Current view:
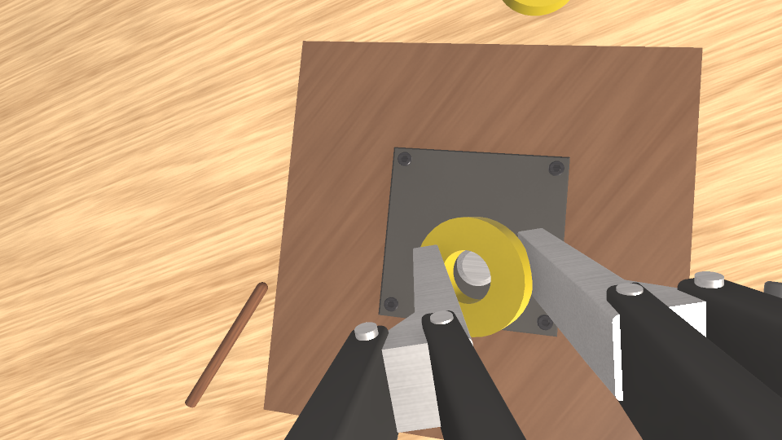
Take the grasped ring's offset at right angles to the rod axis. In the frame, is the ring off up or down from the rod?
down
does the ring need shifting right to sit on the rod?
yes
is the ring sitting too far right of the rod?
no
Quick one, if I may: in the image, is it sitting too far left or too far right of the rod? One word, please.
left
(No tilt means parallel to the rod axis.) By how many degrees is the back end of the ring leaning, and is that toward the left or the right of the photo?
28°, toward the left.
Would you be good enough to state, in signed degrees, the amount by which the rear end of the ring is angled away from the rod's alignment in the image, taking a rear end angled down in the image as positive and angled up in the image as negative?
+5°
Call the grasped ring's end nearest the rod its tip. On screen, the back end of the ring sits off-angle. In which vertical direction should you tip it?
Up
